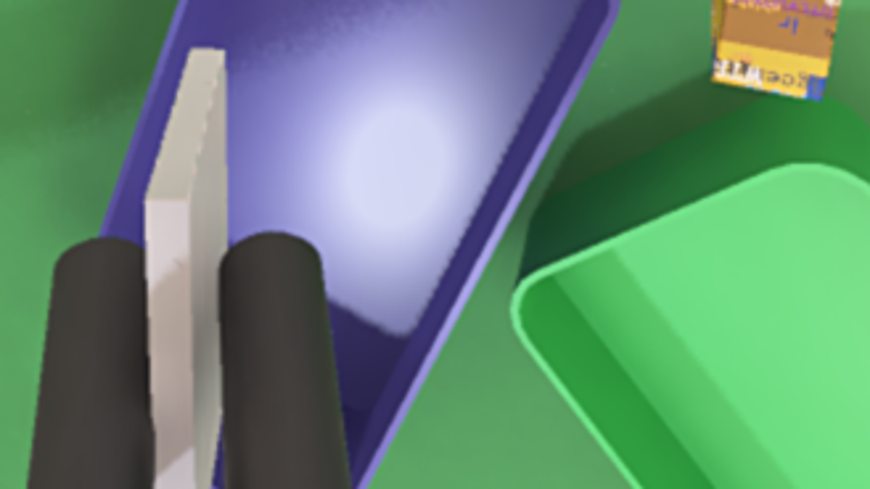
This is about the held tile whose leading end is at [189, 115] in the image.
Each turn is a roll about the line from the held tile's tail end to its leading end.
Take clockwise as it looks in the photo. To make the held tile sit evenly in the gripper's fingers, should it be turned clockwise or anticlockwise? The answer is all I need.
Anticlockwise
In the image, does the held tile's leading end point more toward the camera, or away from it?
Toward
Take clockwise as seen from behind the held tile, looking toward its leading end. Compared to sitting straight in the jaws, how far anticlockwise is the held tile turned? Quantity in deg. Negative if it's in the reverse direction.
9
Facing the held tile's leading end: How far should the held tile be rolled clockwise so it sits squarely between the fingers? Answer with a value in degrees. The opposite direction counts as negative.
-9
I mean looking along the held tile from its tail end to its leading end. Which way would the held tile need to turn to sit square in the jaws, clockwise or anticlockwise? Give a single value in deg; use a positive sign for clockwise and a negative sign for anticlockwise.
9
